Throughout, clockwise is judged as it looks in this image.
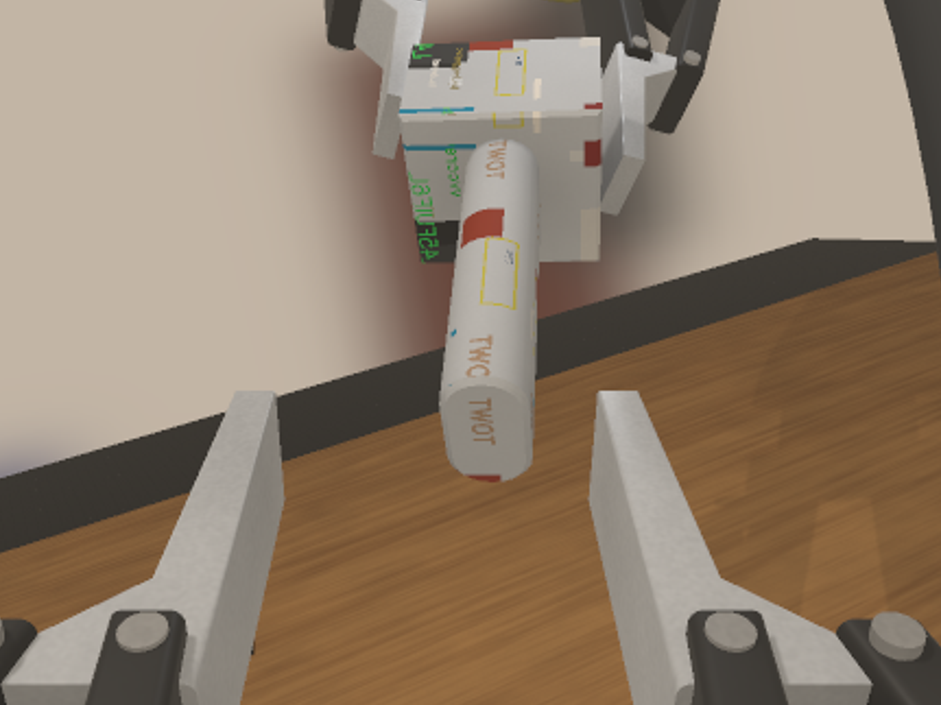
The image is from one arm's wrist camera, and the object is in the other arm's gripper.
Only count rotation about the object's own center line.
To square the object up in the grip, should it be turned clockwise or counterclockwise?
clockwise

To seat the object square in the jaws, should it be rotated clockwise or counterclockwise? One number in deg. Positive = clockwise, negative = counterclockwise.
+19
